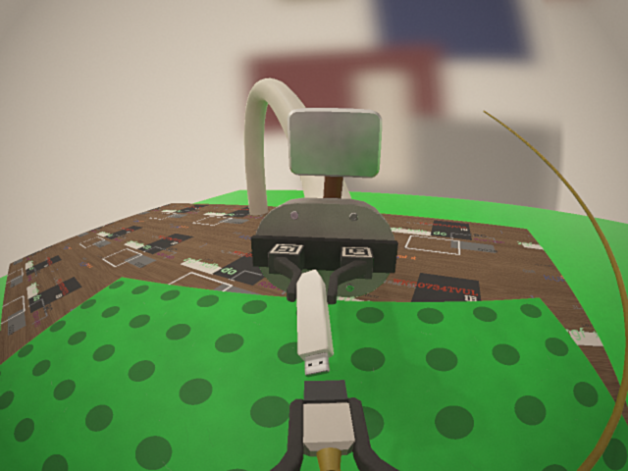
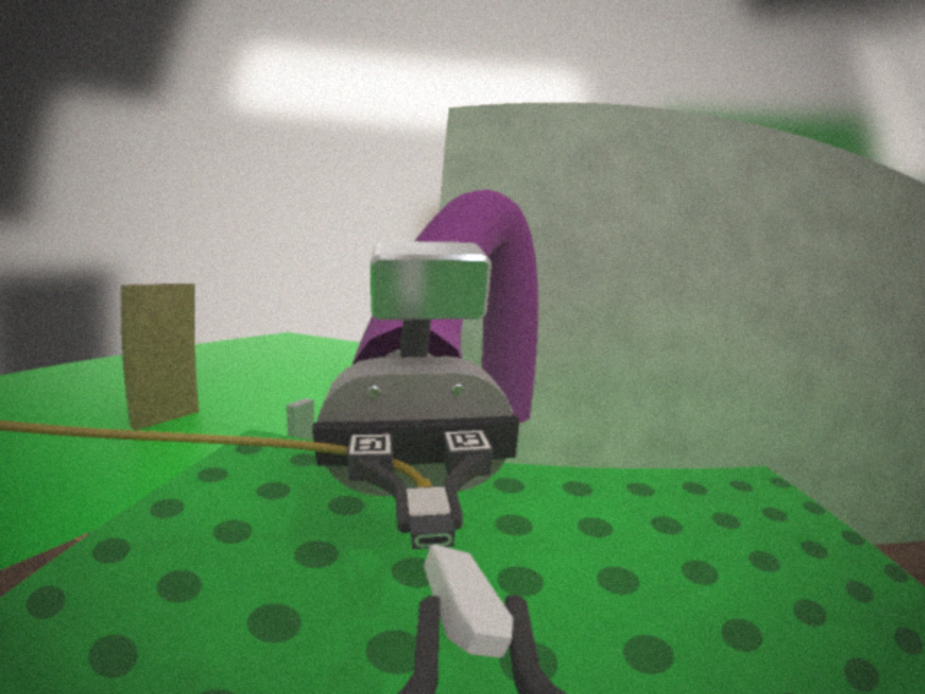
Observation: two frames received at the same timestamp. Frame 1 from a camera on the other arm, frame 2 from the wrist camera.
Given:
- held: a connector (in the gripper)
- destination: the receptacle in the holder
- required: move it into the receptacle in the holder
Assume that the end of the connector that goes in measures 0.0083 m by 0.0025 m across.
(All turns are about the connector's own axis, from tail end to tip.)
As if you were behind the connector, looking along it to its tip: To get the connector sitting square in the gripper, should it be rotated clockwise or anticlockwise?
Anticlockwise

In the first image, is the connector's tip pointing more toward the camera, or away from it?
Toward

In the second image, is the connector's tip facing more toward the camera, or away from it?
Away
